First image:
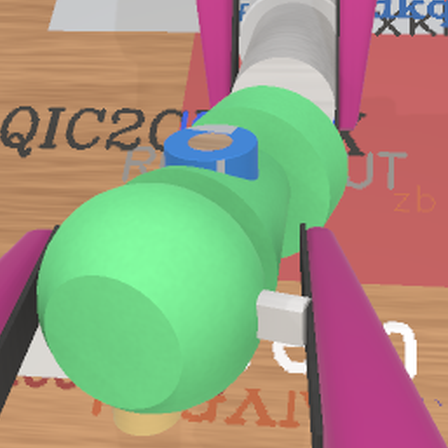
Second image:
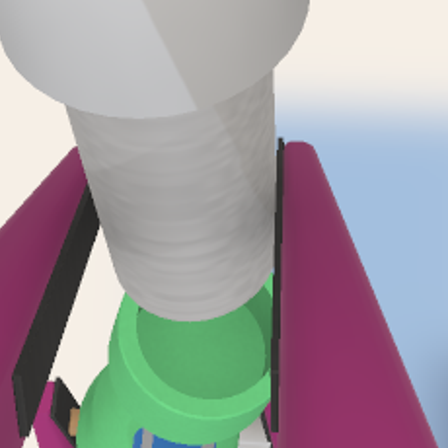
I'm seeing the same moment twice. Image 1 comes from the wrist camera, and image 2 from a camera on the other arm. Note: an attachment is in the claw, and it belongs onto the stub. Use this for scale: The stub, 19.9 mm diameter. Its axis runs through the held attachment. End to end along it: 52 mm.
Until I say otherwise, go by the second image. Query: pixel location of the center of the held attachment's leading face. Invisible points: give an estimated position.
[210, 325]
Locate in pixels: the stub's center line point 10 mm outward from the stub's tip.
[202, 280]
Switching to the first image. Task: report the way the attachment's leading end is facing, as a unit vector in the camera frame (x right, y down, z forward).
[0.32, -0.33, 0.89]
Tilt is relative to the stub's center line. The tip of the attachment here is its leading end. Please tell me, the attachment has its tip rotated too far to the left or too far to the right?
Too far to the right.
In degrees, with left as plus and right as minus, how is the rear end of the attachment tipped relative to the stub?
+15.3°
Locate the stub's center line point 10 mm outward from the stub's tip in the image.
[278, 127]
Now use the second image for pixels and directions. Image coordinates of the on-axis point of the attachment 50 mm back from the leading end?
[152, 442]
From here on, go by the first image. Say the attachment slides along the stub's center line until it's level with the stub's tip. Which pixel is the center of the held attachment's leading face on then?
[282, 108]
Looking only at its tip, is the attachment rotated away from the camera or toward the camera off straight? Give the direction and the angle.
Toward the camera, 3.2°
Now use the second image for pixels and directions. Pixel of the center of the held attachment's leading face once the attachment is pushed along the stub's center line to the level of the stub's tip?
[196, 241]
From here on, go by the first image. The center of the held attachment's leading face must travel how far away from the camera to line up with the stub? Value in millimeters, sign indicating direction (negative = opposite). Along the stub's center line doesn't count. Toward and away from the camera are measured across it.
-0.1
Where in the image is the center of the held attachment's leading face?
[273, 159]
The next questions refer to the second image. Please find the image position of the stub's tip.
[196, 242]
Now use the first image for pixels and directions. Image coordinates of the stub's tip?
[282, 108]
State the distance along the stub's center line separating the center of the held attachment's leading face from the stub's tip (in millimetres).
23.6 mm
